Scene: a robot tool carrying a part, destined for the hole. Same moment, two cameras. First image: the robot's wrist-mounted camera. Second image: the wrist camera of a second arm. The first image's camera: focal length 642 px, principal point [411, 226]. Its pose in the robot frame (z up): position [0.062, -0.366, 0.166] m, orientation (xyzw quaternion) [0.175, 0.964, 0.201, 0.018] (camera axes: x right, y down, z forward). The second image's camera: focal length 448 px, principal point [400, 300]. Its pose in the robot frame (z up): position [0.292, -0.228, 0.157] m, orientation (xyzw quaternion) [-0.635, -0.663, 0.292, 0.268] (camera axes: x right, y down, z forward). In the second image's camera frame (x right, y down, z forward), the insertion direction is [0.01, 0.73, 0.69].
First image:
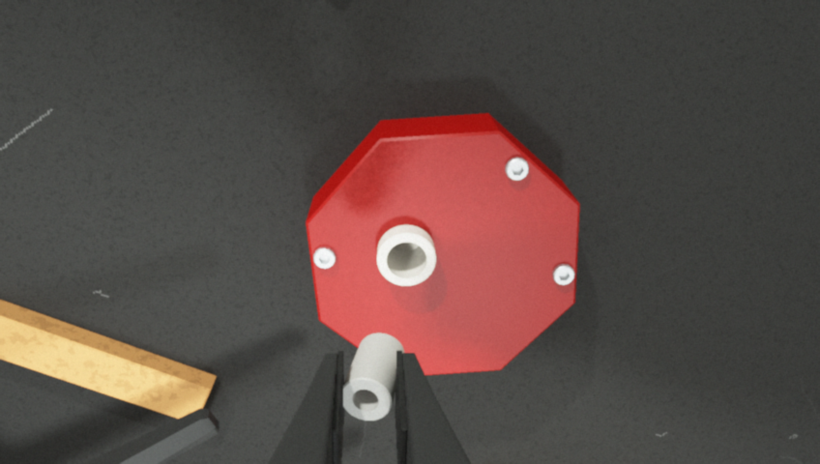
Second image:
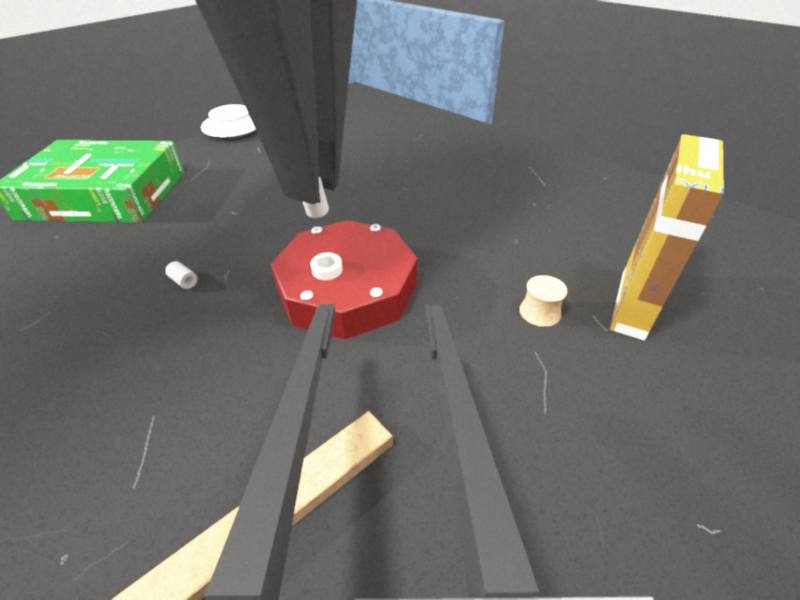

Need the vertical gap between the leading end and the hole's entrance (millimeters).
41 mm

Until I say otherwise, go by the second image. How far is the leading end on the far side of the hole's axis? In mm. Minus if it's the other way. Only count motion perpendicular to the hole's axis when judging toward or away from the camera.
-9

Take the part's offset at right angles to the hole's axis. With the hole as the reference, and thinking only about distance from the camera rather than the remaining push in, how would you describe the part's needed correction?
Further from the camera

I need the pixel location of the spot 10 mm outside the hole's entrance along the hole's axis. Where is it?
[323, 248]

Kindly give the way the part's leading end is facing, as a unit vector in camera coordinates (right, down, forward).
[0.09, 0.60, 0.80]

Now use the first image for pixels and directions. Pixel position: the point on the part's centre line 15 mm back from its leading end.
[368, 391]

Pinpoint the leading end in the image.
[381, 353]

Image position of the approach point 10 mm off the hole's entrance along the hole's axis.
[407, 276]

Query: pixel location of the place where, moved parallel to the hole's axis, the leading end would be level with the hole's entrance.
[382, 275]

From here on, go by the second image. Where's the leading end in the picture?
[317, 210]

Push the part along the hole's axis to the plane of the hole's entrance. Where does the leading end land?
[327, 271]

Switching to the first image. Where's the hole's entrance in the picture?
[406, 260]

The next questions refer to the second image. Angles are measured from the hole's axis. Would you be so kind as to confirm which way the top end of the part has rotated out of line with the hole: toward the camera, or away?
Toward

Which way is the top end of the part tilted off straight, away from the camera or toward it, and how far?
Toward the camera, 8.9 degrees

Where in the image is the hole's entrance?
[326, 261]
